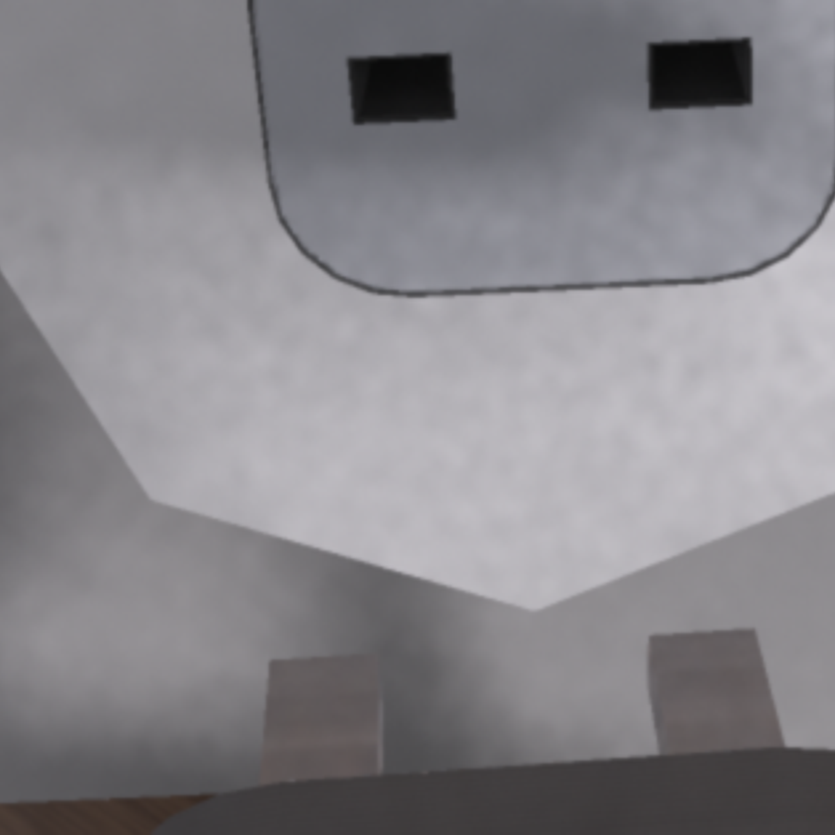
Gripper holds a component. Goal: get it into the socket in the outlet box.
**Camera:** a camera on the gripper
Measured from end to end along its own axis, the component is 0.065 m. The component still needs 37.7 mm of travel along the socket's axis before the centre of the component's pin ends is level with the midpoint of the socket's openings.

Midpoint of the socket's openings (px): (550, 81)
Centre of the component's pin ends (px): (514, 664)
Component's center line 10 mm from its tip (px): (525, 796)
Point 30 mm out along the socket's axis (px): (554, 271)
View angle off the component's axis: 43°
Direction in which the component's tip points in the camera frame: [-0.08, -0.42, 0.90]
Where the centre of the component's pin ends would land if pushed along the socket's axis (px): (519, 341)
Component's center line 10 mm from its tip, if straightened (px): (512, 788)
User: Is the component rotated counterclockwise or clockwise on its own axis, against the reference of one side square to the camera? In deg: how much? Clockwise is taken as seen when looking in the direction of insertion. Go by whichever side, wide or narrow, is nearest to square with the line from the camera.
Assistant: Clockwise, 2°
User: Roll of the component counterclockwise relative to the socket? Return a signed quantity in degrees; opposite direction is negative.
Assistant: -2
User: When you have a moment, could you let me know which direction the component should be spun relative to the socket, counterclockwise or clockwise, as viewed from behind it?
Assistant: Counterclockwise
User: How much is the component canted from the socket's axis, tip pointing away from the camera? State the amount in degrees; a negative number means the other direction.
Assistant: -4
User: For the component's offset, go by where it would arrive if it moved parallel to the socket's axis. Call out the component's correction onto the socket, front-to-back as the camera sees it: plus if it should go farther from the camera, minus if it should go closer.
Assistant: -21.9 mm
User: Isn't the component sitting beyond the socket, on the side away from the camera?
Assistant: Yes
